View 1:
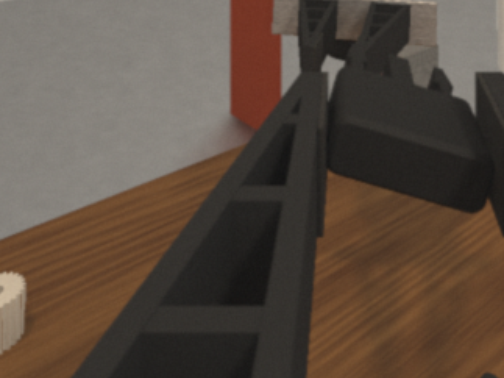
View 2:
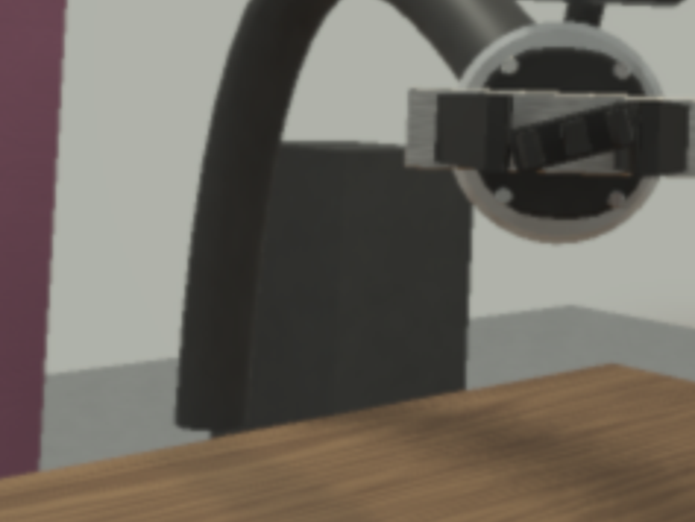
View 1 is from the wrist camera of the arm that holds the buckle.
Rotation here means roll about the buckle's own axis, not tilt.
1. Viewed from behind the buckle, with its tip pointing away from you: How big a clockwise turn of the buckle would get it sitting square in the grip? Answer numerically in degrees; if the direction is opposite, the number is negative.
-16

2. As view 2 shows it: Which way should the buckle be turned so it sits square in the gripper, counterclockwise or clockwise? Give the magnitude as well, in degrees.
Clockwise, 16°
